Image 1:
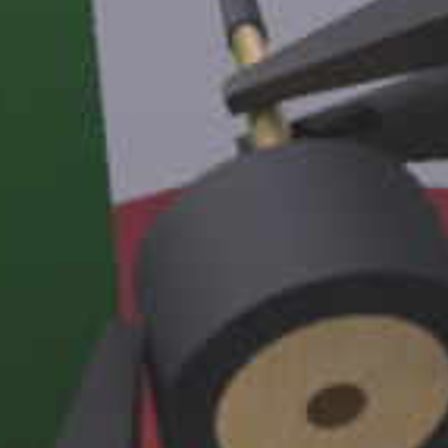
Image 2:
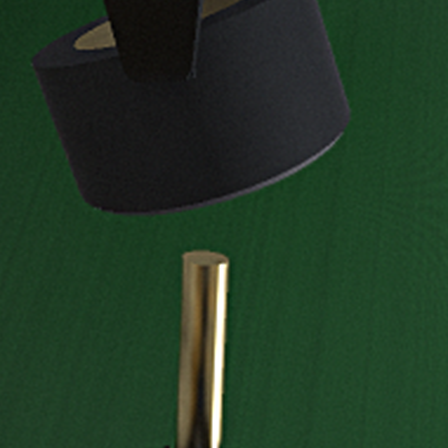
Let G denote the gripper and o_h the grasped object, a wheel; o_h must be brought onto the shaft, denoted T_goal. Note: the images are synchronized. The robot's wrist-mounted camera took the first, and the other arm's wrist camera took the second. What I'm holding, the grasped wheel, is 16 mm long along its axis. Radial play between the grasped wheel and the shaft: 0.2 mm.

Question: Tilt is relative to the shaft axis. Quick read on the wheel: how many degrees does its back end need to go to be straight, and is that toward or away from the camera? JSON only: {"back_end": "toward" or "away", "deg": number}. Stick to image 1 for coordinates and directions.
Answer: {"back_end": "toward", "deg": 21}
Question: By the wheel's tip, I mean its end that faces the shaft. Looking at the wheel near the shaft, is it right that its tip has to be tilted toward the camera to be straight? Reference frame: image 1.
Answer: No
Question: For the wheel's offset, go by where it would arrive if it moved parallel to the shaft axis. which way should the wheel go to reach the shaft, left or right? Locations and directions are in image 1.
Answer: right
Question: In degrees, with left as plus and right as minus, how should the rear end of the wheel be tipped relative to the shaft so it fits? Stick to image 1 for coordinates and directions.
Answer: +5°
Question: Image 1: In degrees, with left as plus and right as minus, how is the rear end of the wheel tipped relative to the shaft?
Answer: -5°
